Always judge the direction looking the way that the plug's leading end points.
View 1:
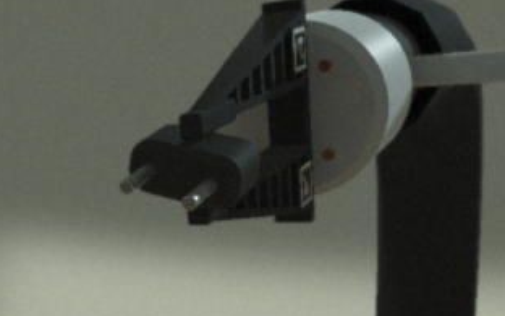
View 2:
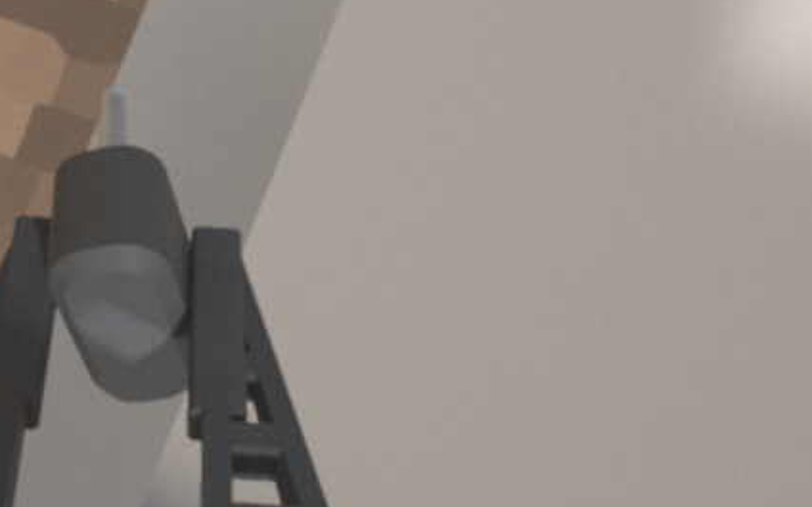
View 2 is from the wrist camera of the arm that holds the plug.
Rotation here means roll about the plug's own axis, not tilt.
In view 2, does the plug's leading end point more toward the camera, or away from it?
Away
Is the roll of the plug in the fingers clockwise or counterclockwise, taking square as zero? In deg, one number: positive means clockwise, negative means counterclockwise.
-15.7
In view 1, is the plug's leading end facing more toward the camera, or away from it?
Toward
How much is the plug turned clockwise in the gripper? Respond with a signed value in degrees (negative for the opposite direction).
-15.7
